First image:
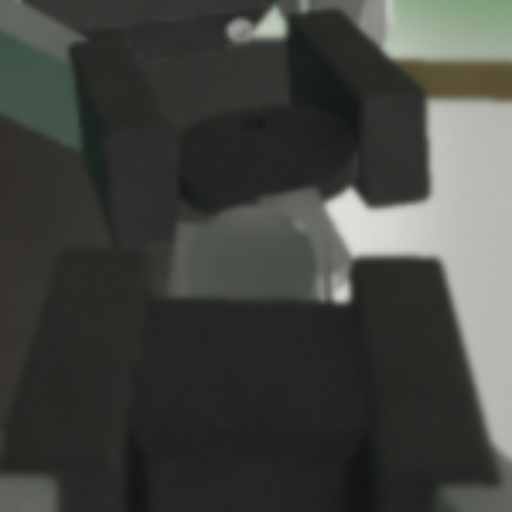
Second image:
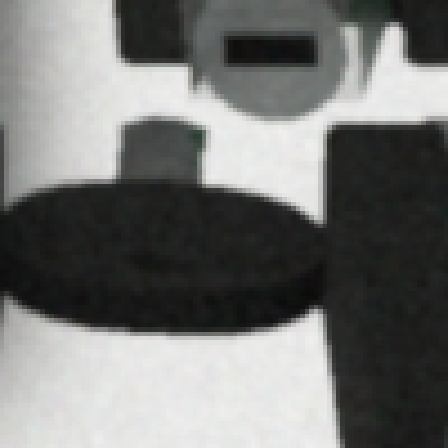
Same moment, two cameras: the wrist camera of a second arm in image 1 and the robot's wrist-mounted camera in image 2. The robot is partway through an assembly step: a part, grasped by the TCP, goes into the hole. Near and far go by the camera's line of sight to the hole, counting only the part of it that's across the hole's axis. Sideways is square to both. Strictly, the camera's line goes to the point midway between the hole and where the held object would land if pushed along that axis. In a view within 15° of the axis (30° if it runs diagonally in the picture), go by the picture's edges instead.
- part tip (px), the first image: (328, 285)
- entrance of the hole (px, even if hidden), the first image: (251, 268)
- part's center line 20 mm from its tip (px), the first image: (283, 197)
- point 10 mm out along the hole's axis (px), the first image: (252, 231)
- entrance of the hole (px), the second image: (270, 50)
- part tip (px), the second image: (164, 128)
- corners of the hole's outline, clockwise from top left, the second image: (222, 33), (316, 33), (318, 66), (225, 66)
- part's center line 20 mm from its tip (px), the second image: (162, 205)
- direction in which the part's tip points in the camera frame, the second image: [0.01, -0.12, 0.99]
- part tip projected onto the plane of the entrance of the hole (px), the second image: (181, 98)
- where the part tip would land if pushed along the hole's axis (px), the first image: (330, 311)

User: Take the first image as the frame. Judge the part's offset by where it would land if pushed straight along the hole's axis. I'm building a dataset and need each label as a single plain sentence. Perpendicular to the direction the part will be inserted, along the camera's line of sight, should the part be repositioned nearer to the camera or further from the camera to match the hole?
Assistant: It should be repositioned nearer to the camera.

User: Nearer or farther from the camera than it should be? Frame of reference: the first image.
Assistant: farther

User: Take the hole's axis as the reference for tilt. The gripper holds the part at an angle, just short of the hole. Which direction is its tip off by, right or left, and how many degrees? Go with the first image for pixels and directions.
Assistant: Right, 13 degrees

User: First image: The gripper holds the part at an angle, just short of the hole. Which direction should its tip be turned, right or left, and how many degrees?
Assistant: Left, 13 degrees

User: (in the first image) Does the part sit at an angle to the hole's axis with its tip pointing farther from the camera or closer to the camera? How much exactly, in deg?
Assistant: 8 degrees farther

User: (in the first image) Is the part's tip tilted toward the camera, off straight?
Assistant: No.

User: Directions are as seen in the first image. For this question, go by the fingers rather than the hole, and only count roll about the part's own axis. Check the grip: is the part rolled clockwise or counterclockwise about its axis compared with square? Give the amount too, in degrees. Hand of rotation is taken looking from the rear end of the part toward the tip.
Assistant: 2 degrees clockwise

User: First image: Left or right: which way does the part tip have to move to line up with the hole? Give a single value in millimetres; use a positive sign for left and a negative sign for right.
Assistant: 7.9

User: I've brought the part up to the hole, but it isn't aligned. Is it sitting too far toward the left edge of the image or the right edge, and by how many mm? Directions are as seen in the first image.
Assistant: The right edge, 7.9 mm

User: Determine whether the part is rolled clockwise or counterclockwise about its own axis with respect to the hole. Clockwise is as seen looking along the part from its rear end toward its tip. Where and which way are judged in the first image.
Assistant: clockwise

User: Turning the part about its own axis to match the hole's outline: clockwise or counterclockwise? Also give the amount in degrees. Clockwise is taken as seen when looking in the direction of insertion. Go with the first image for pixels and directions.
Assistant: 7 degrees counterclockwise

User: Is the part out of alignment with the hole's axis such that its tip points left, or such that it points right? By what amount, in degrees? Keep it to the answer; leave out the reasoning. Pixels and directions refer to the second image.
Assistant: 8 degrees left

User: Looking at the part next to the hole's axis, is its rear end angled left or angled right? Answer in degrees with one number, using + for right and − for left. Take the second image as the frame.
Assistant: 8
